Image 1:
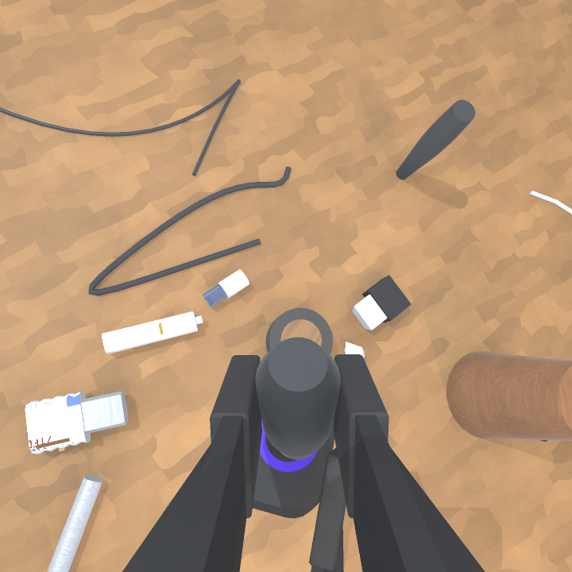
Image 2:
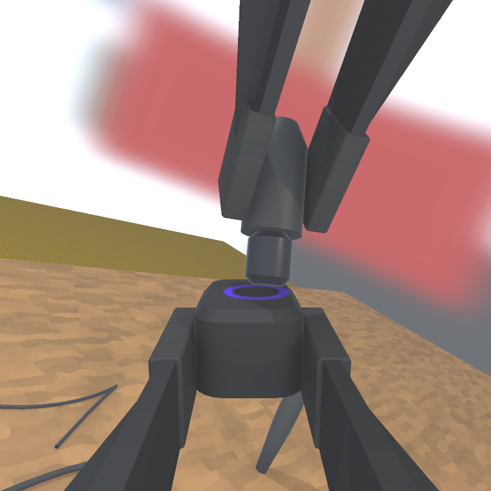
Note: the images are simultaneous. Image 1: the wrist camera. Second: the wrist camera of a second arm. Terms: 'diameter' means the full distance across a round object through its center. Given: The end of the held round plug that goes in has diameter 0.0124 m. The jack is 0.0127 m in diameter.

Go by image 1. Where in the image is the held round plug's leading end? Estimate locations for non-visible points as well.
(297, 437)
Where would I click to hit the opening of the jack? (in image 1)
(288, 437)
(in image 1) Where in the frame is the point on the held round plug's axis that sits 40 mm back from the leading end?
(297, 377)
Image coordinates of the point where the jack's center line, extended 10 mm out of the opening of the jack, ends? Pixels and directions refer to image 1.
(281, 435)
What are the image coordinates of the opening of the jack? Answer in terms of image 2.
(256, 291)
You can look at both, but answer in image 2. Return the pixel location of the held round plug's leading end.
(266, 284)
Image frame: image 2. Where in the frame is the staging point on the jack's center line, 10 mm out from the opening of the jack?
(256, 254)
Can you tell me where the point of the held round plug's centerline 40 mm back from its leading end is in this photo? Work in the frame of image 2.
(278, 146)
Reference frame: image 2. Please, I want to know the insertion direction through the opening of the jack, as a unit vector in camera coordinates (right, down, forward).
[0.00, 0.99, 0.11]
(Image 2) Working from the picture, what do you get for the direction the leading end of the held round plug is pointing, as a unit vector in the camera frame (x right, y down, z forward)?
[-0.09, 0.98, -0.18]
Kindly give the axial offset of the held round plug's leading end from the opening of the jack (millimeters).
1.7 mm
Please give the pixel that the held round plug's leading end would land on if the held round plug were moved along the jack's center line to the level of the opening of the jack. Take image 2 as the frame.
(266, 291)
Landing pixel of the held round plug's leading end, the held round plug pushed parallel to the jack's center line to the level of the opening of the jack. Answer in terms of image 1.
(298, 437)
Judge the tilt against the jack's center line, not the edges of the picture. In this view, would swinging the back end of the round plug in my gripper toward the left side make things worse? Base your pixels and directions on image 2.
No
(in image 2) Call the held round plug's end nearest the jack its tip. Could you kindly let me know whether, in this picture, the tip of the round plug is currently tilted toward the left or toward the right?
The tip is tilted toward the left.
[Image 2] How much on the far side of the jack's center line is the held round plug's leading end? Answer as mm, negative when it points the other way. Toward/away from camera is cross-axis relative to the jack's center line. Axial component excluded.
0.6
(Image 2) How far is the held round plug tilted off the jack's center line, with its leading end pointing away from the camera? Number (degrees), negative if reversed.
-17
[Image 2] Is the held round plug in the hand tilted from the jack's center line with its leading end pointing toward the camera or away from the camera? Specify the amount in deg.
Toward, 17°
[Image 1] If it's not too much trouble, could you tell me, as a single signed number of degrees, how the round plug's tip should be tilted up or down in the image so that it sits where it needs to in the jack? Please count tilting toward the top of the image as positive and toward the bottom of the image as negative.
+15°
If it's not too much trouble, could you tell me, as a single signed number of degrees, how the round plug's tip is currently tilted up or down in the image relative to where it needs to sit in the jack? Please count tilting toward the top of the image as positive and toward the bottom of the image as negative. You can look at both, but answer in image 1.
-15°
